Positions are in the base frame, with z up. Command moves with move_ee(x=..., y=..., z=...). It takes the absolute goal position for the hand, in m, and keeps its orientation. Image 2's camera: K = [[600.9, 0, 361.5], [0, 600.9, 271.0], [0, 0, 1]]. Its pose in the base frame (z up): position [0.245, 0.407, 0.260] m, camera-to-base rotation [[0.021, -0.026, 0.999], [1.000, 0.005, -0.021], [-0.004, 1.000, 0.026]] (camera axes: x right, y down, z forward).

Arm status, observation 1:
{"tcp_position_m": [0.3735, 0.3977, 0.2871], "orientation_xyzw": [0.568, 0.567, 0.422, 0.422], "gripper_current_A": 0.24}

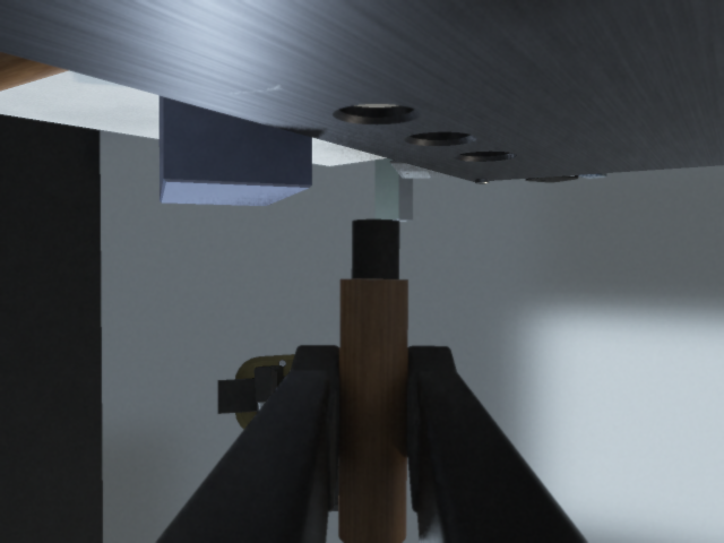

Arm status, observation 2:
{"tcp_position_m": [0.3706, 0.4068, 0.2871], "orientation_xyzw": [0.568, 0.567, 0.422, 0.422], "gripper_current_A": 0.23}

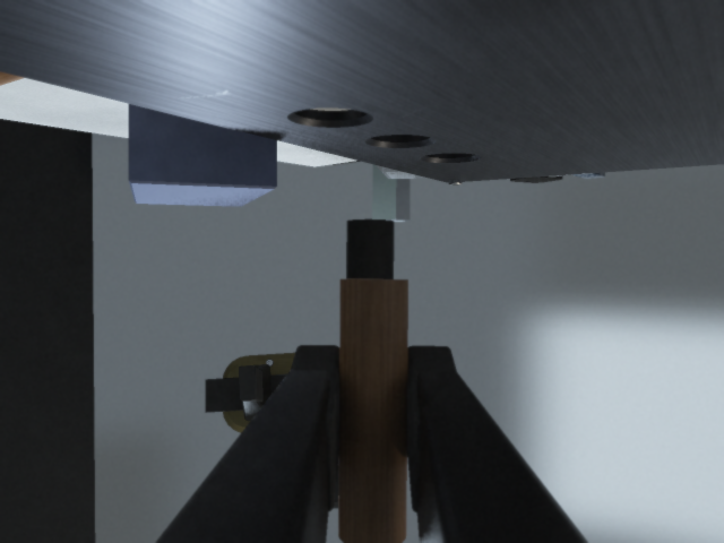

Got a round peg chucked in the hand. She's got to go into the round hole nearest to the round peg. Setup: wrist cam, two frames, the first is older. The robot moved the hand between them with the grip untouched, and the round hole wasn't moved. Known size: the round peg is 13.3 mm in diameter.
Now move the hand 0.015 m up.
move_ee(x=0.3706, y=0.4068, z=0.3021)
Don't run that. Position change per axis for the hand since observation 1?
[-0.0029, 0.0091, 0.0000]
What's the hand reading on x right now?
0.3706
